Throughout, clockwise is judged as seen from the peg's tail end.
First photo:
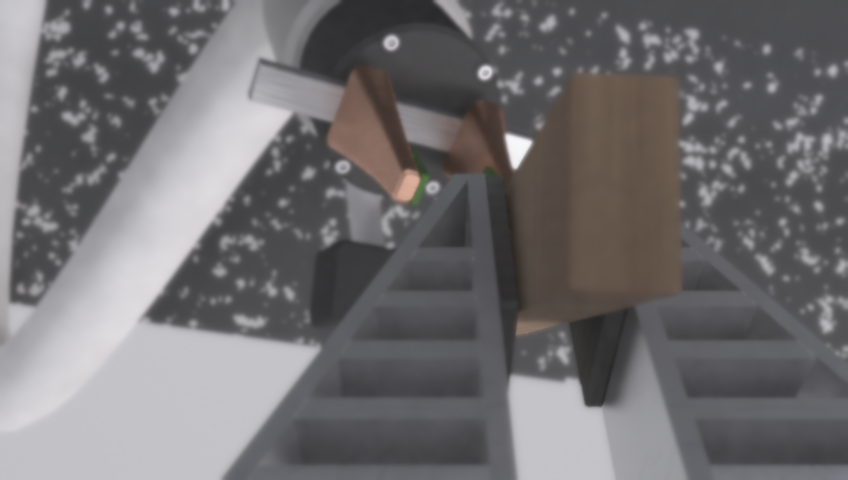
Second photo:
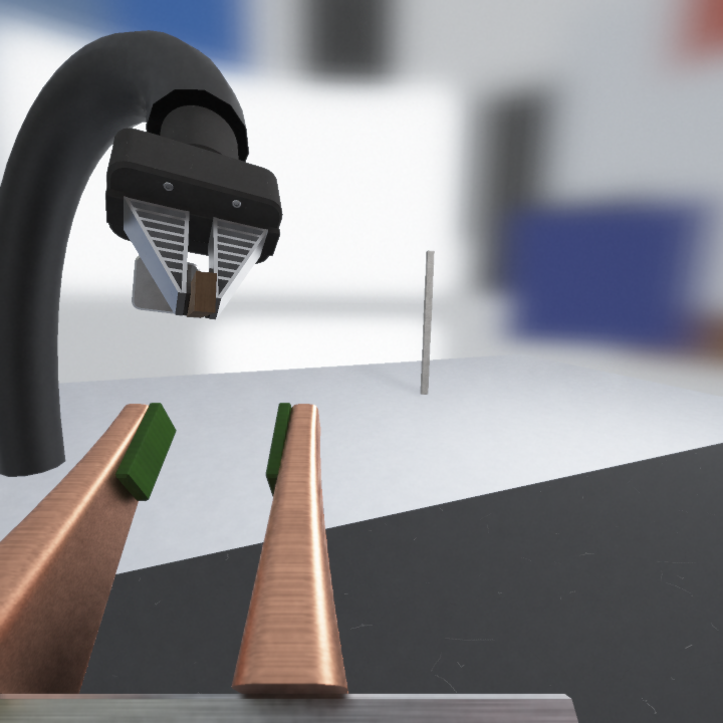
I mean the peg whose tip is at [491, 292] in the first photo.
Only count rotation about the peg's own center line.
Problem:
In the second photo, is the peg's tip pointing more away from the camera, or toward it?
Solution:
toward
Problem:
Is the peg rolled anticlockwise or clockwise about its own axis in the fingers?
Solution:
clockwise
